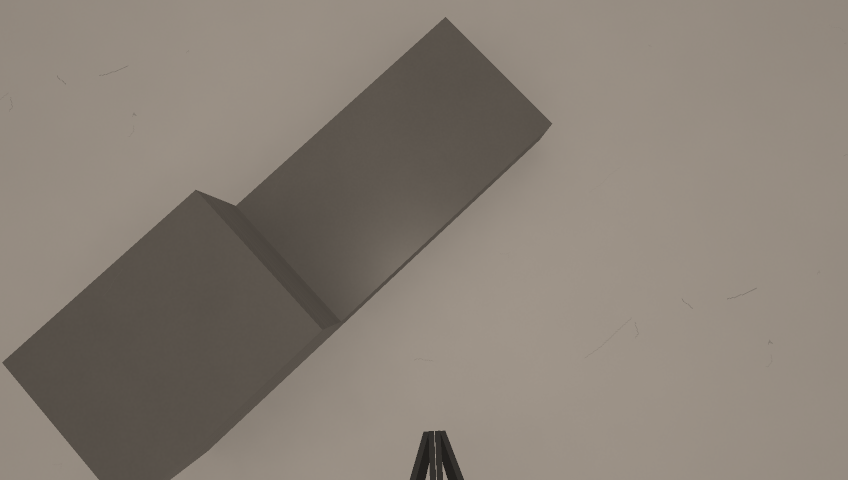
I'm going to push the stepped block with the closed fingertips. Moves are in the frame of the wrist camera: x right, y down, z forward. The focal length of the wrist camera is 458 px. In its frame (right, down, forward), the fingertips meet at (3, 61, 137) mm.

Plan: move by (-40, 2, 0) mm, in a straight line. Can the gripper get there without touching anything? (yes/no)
yes

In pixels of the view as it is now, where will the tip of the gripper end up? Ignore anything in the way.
(302, 450)

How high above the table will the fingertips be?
17 mm

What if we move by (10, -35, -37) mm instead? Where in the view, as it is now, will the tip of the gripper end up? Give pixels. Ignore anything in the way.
(485, 358)
